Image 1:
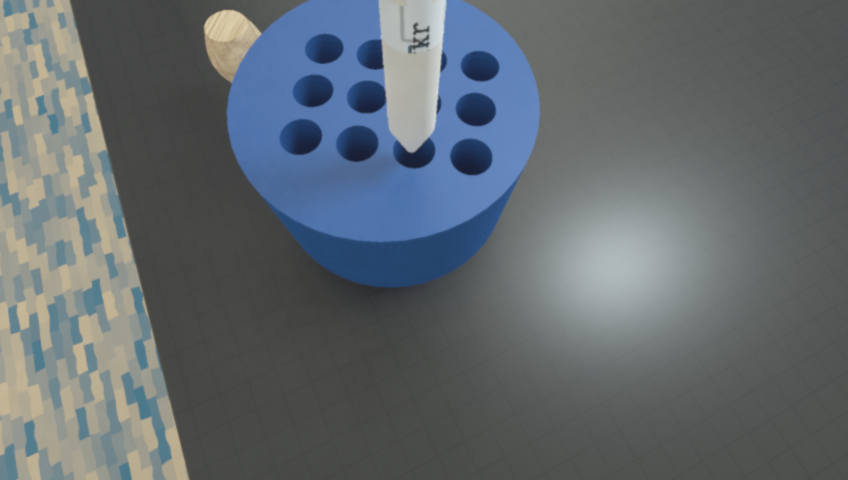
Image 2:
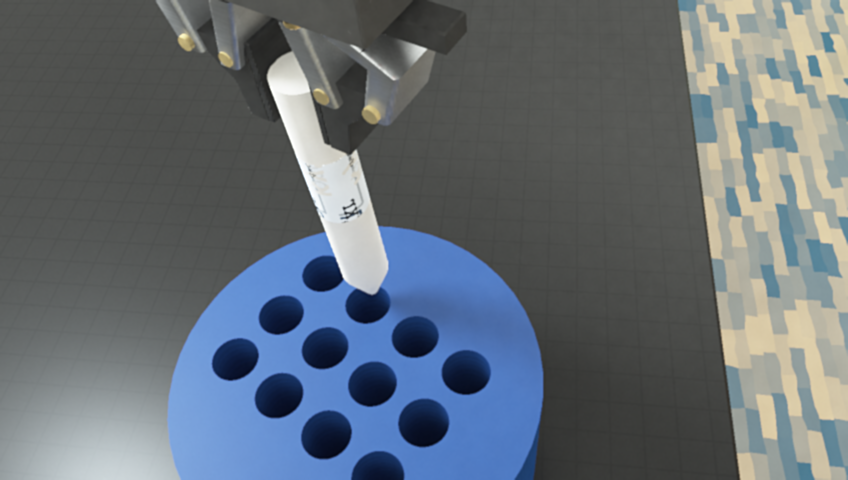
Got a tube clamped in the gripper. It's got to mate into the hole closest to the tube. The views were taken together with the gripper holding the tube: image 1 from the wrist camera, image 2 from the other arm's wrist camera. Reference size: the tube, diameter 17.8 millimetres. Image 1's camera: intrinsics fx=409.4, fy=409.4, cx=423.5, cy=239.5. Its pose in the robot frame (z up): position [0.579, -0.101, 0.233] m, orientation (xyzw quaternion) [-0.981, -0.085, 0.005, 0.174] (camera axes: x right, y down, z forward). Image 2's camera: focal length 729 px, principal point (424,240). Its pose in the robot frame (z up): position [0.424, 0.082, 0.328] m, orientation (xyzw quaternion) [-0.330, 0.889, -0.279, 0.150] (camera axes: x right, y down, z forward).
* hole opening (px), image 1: (414,150)
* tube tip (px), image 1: (411,147)
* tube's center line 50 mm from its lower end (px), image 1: (412,51)
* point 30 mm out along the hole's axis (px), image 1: (414,105)
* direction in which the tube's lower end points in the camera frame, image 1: [-0.03, 0.38, 0.92]
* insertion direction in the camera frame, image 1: [-0.02, 0.34, 0.94]
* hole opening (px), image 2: (367,303)
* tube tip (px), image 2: (372,289)
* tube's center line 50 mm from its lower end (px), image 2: (347,214)
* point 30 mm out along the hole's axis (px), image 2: (356,261)
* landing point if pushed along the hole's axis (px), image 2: (374,298)
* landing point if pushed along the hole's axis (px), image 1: (411,156)
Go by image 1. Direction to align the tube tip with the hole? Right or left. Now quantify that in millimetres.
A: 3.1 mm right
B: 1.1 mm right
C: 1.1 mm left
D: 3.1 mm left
B
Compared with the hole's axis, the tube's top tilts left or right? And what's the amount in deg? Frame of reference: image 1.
right, 1°
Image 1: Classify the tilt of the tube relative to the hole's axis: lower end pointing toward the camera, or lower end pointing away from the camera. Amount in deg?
toward, 2°
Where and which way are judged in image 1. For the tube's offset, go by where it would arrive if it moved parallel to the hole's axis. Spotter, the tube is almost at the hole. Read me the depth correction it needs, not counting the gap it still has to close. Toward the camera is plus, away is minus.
-3.4 mm
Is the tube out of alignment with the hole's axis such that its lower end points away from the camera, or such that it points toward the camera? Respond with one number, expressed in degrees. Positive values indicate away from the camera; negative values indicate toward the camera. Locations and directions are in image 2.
1
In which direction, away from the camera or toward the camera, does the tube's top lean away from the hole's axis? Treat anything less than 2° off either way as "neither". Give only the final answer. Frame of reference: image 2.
neither
